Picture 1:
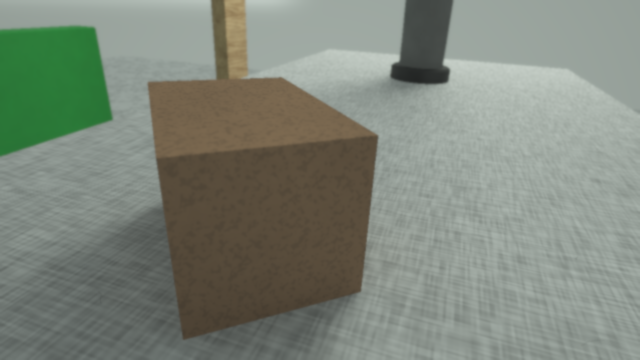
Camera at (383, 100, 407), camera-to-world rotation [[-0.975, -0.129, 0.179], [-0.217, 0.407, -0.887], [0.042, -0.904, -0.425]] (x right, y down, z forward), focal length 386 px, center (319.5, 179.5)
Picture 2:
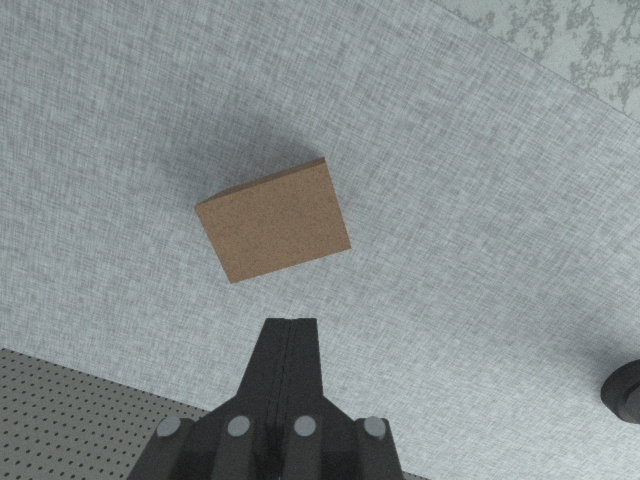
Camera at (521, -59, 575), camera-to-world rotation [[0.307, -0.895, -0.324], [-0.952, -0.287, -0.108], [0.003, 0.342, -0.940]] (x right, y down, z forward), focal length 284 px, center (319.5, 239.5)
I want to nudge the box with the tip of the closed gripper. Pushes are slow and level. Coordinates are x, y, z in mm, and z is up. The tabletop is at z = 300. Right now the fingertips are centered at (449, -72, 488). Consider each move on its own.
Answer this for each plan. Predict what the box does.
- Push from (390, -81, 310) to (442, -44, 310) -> It slides, and turns clockwise by about 20° (seen from above).
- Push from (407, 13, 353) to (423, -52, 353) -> It slides, and turns counterclockwise by about 20° (seen from above).
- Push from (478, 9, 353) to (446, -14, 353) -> It slides, and turns counterclockwise by about 20° (seen from above).
